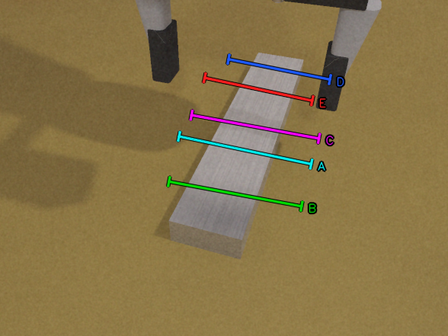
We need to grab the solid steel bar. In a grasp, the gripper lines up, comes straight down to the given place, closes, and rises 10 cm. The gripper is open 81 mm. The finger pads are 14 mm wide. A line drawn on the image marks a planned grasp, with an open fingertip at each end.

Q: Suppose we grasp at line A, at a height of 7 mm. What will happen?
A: It's held firmly, and lifts cleanly.
